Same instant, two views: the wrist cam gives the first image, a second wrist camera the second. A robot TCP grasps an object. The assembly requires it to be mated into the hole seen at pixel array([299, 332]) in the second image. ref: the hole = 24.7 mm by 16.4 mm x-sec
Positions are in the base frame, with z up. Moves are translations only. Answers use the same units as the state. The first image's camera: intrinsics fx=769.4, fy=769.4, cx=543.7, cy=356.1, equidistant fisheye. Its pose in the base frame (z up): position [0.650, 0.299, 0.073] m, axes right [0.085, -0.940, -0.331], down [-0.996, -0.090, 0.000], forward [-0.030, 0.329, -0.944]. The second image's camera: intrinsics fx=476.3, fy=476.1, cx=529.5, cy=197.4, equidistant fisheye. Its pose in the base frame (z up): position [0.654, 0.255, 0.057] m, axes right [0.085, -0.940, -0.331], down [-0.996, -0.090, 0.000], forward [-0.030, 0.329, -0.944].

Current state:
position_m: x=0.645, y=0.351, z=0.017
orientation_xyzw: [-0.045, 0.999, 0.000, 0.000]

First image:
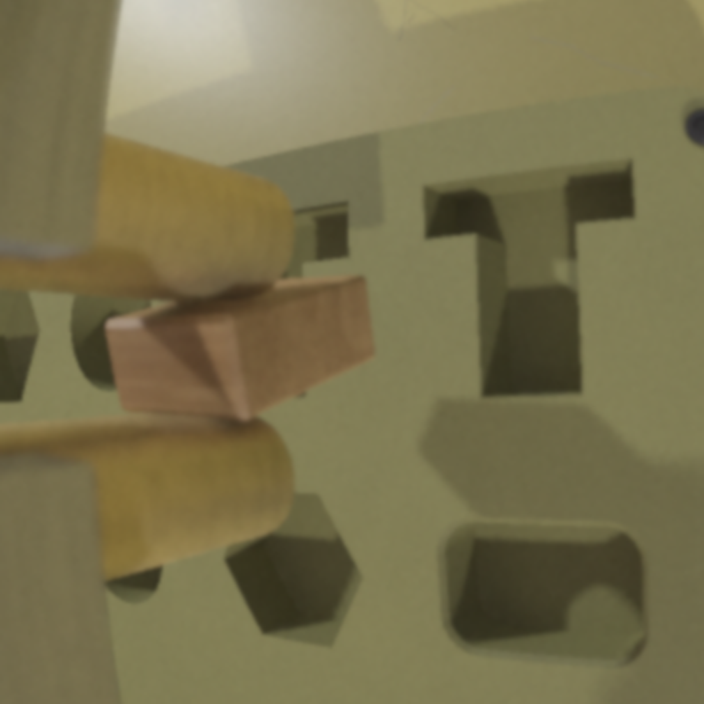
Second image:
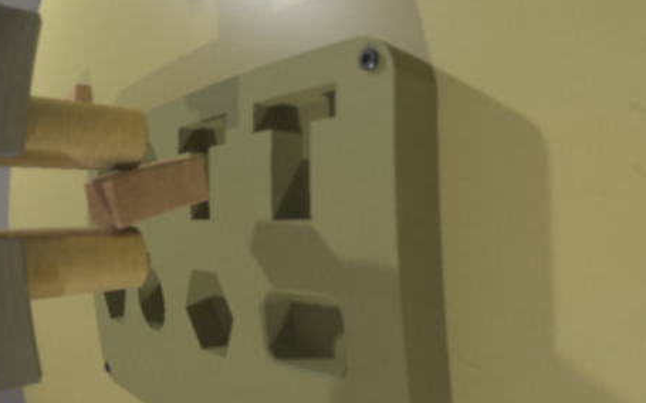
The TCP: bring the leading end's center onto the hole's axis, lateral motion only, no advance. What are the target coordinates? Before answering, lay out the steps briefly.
Now at x=0.645, y=0.351, z=0.017
Move by x=-0.030, y=-0.026, z=0.000
x: 0.645 - 0.030 = 0.615
y: 0.351 - 0.026 = 0.325
z: 0.017 + 0.000 = 0.017
Answer: x=0.615, y=0.325, z=0.017

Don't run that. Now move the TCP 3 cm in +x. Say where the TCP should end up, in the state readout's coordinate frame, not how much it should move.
x=0.675, y=0.351, z=0.017
